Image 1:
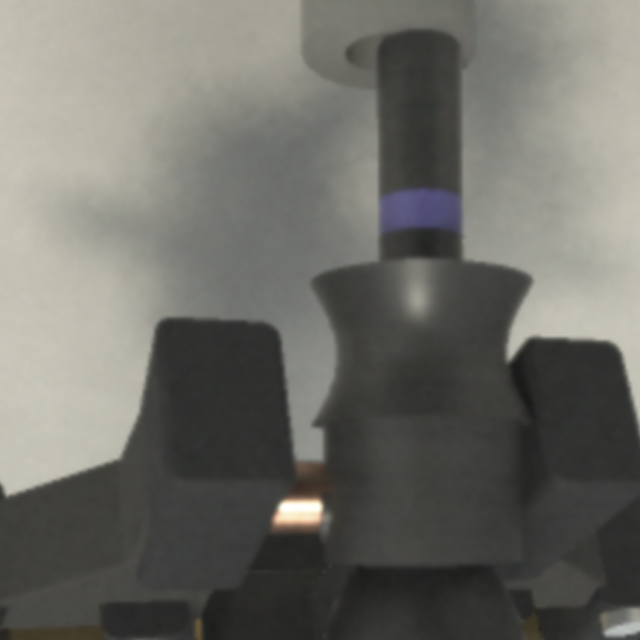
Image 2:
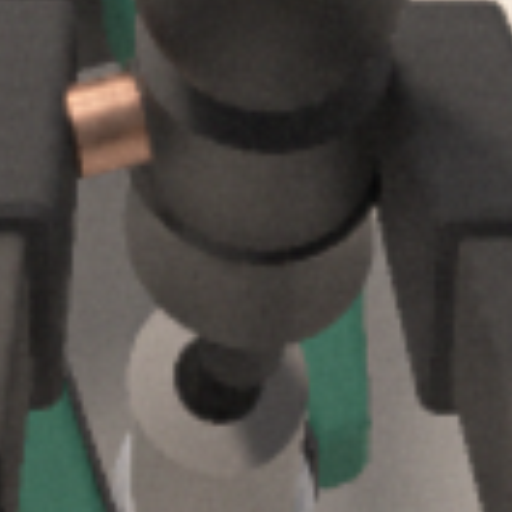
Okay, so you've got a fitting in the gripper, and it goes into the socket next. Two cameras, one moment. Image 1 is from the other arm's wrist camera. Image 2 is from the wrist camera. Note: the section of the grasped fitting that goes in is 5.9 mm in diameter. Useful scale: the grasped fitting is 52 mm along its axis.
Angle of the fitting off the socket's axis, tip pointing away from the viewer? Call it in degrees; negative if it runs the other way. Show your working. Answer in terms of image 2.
If it were straight, the fitting would be seen about 26° from end-on
It's seen about 25° from end-on
Its rear end leans 26 - 25 = 1° toward the viewer, so its tip points away from the viewer
Answer: +1

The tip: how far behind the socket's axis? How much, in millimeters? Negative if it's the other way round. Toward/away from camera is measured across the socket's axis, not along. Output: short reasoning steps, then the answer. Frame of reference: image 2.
Image 2: tip at (239, 345), socket at (218, 377)
Image 1: tip at (419, 47), socket at (388, 54)
Let g be the gap along the axis, d the offset away from image 2's camera, and s the offset to the right in image 2
s ≈ 1.3 mm
In image 2 it looks 2.1 mm out along the axis: 0.43 g + 0.9 d - 0.01 s = 2.1
In image 1 it looks -0.4 mm out along the axis: 0.91 g - 0.37 d + 0.17 s = -0.4
Solving: g = 0.2 mm, d = 2.2 mm
Answer: +2.2

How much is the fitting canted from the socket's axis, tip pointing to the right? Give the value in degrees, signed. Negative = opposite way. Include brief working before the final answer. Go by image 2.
Tip at (239, 345)
30 mm back along its center line: (257, 97)
If it were straight, that would be at (255, 86)
The difference has a component of 2.7 px to the right
At about 17.57 px/mm, that's 2.7 / 17.57 = 0.2 mm
Its rear end leans asin(0.2 / 30) = 0° that way
Answer: 0
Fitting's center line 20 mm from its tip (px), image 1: (421, 335)
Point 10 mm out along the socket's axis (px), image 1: (390, 195)
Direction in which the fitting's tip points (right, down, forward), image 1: [-0.01, -1.00, -0.04]
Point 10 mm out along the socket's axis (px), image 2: (221, 302)
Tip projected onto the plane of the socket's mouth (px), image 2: (239, 346)
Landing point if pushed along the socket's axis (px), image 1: (419, 44)

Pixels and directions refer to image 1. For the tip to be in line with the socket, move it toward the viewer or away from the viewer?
Away
